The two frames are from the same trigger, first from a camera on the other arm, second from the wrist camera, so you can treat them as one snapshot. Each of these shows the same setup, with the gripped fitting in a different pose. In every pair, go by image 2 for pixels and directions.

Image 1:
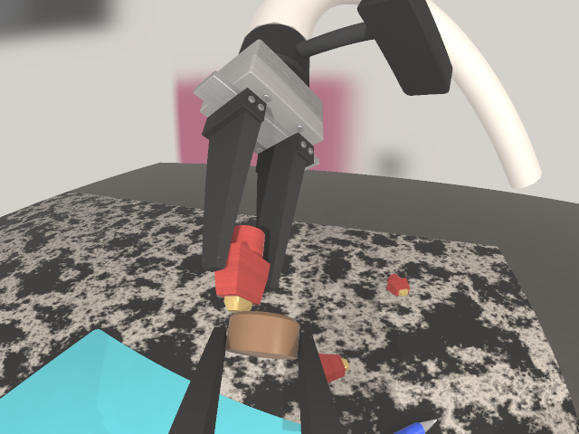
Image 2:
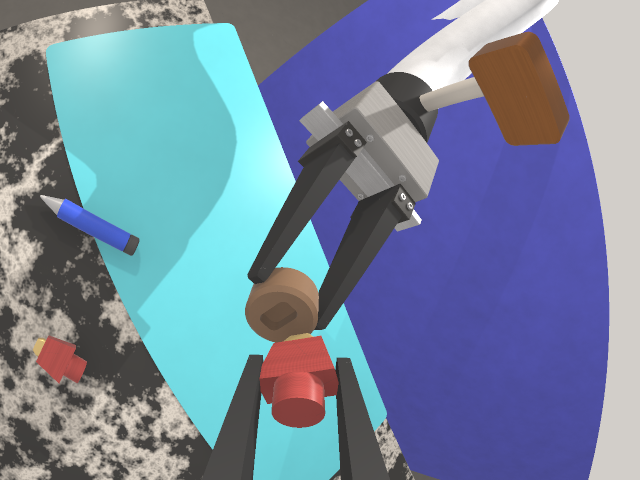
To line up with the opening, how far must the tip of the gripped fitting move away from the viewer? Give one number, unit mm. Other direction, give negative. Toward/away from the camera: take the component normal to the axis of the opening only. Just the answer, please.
-10.4
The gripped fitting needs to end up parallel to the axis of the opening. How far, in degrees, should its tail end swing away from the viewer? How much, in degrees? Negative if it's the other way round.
-0.1
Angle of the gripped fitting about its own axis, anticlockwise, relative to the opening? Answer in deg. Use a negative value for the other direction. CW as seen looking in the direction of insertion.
-27.4
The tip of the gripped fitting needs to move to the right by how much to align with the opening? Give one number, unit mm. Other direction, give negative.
-11.6
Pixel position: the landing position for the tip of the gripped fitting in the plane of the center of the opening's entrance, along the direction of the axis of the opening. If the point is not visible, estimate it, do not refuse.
(300, 337)

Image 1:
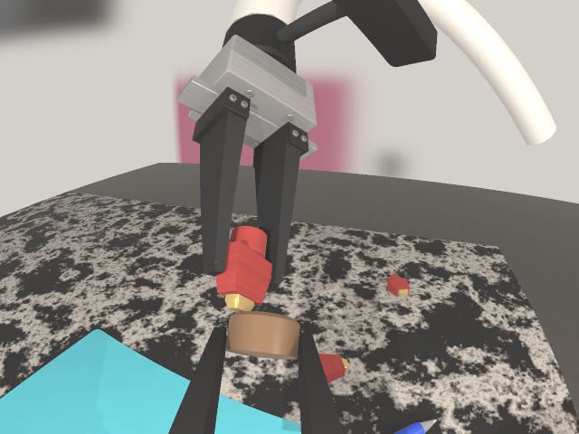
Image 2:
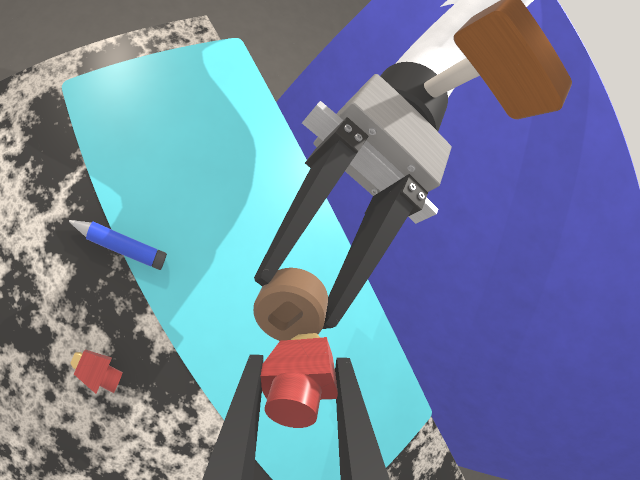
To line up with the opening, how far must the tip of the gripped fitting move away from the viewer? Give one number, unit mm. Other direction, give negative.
-7.5
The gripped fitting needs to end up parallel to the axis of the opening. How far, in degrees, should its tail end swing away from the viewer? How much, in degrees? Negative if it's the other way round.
-3.0
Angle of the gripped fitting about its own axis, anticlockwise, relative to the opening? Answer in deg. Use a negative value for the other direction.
-33.4
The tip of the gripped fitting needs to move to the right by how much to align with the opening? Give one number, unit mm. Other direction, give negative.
-13.1
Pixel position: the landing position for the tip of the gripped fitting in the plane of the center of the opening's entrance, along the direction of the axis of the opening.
(309, 335)

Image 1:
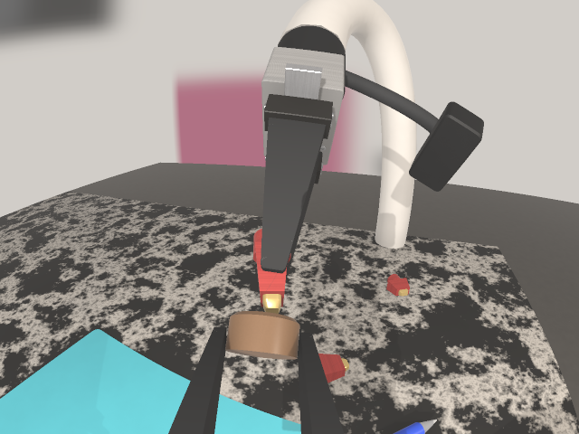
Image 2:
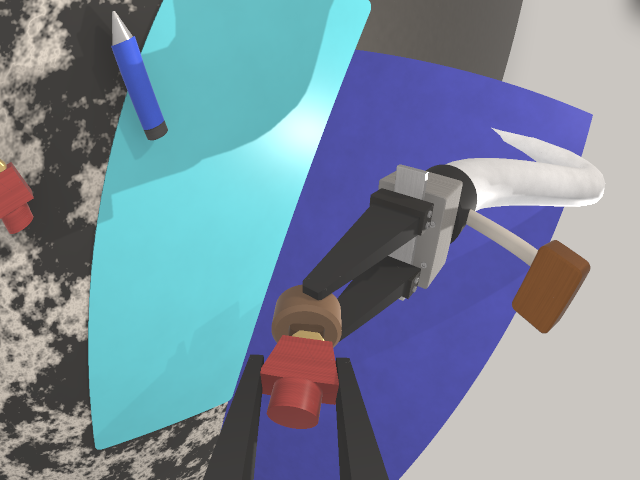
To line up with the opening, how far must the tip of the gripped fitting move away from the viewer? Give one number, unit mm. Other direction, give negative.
1.4
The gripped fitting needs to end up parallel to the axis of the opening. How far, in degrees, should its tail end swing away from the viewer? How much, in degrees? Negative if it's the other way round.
-6.6
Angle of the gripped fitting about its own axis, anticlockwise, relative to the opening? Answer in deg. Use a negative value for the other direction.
0.0
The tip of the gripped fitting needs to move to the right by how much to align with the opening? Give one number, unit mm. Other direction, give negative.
-1.3
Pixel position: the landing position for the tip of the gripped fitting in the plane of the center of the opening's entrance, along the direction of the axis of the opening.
(309, 330)

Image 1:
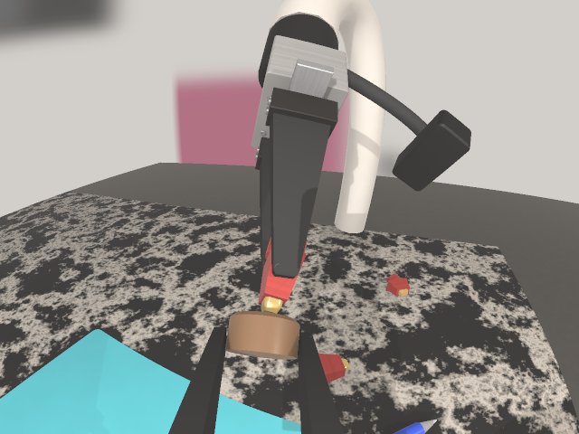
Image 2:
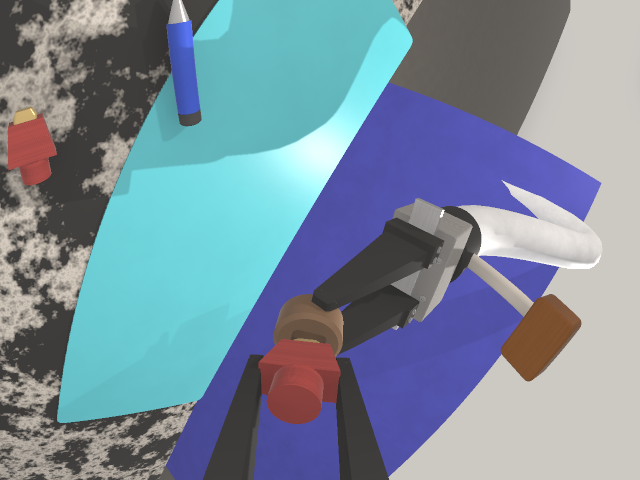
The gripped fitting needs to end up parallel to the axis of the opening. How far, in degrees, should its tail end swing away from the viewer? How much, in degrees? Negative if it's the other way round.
8.4
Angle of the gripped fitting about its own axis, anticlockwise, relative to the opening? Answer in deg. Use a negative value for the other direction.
10.3
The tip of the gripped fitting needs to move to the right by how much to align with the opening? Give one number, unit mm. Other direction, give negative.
0.5
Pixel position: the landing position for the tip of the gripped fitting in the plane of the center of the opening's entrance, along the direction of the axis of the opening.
(307, 341)
